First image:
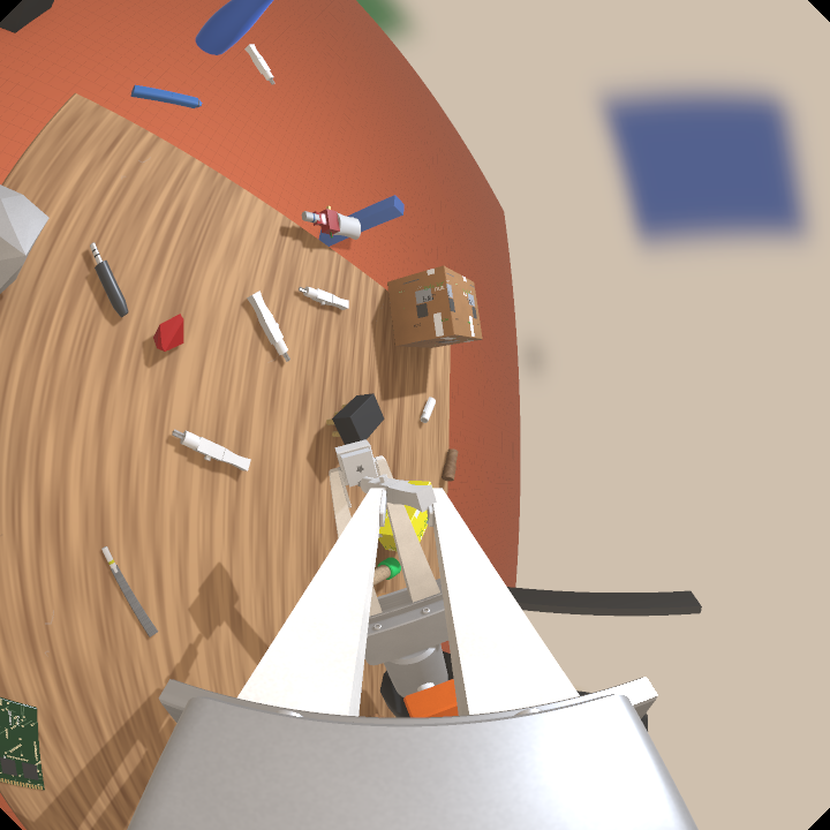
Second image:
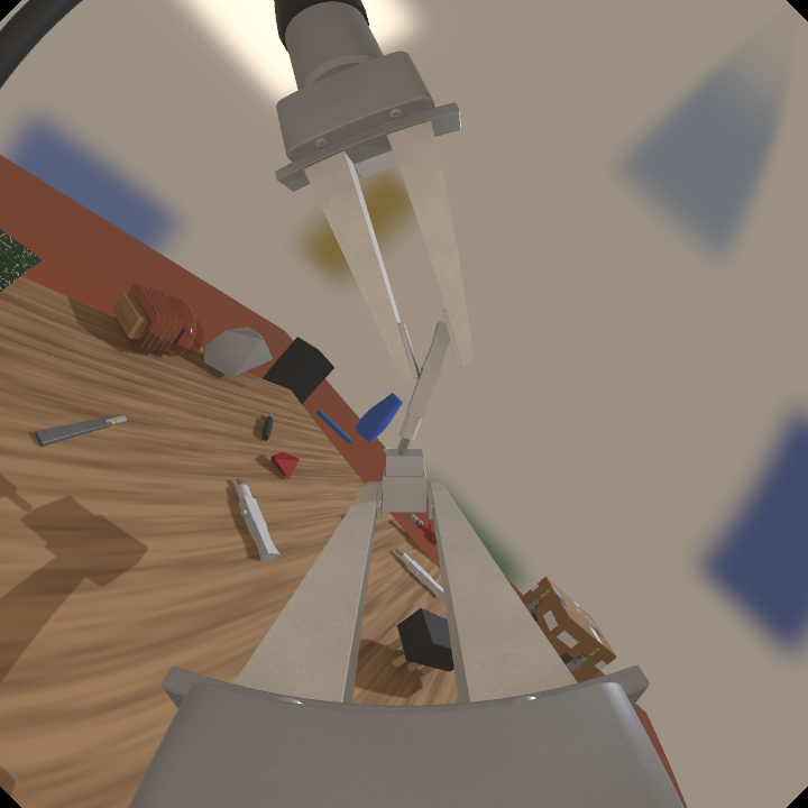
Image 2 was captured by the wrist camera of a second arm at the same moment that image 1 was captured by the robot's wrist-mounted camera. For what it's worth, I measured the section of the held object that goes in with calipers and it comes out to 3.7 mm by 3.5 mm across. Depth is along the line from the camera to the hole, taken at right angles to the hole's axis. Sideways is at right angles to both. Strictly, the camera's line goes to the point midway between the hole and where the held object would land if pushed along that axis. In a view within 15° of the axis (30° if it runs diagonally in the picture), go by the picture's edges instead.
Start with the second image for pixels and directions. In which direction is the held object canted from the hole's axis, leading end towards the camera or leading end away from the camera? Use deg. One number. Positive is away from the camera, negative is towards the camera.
-4
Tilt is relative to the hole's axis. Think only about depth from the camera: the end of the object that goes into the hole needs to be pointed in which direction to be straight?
Away from the camera
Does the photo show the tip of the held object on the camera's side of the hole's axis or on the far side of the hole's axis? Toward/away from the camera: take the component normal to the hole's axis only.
Camera's side
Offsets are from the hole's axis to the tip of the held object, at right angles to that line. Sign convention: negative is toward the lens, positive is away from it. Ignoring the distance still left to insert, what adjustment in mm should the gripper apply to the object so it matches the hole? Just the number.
7.1
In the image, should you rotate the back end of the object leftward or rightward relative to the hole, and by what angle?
Leftward, 20°
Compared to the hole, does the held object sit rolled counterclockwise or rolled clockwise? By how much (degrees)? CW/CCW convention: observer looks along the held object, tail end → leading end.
Unclear from this view: probably between 8° clockwise and 31° counterclockwise. A closer look or another angle would help.
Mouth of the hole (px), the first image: (360, 469)
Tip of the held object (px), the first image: (360, 483)
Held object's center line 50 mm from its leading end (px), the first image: (418, 496)
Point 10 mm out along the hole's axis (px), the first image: (363, 474)
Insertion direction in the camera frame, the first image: [-0.29, -0.09, 0.95]
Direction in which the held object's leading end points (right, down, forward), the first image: [-0.57, 0.06, 0.82]
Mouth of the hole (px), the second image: (404, 452)
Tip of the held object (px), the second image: (400, 454)
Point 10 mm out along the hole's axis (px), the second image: (404, 429)
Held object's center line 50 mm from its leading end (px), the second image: (441, 338)
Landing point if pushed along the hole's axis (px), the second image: (400, 456)
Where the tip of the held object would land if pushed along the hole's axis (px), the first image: (359, 483)
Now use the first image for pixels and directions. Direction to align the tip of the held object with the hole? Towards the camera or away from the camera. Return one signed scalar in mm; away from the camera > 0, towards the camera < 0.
-6.5
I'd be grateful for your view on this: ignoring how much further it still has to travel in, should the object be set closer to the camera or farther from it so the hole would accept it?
closer
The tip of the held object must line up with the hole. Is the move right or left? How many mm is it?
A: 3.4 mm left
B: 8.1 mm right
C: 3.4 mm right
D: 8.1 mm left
C
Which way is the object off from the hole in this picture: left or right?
left
